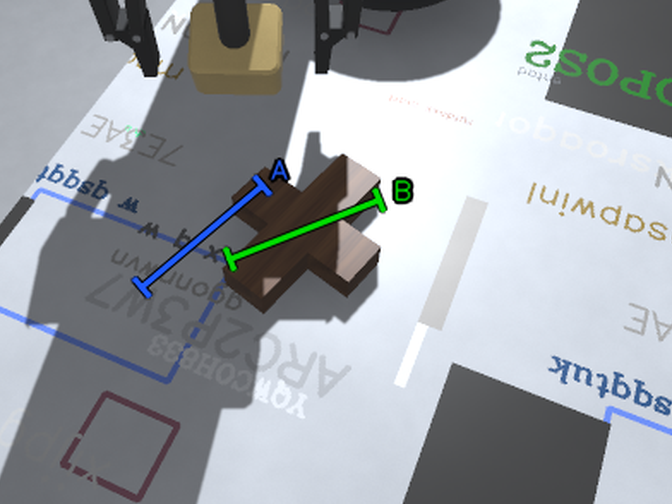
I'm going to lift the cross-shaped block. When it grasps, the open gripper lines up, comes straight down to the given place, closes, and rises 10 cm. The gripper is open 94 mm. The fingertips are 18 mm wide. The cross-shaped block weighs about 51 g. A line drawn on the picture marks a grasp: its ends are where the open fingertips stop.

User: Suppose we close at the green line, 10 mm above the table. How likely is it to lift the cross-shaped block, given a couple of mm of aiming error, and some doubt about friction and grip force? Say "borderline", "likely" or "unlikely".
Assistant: unlikely
